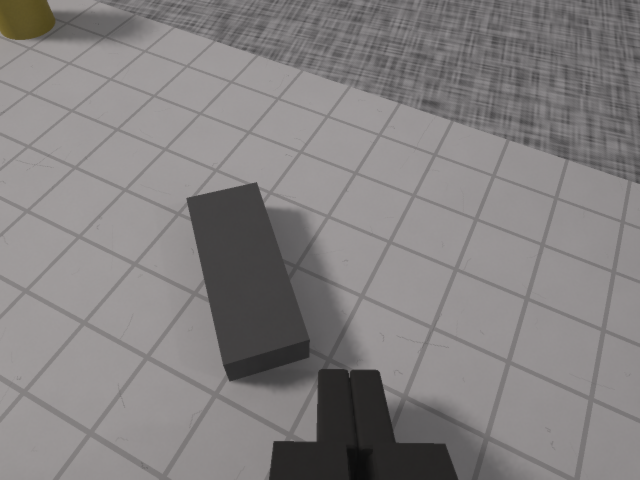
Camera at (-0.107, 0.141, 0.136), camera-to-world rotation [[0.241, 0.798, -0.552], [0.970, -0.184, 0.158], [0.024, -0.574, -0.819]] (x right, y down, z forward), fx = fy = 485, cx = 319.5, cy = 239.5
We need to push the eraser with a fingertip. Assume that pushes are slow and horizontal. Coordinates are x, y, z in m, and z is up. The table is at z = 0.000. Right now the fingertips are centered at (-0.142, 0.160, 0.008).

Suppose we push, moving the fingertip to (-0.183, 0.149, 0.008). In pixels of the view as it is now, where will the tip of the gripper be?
(275, 278)

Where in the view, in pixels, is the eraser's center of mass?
(244, 273)

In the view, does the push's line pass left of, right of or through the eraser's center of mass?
Right of it

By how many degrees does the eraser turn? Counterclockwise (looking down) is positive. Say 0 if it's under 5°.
6

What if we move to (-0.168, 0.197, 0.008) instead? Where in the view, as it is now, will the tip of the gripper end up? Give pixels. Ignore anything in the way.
(442, 288)

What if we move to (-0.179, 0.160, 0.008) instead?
(314, 281)
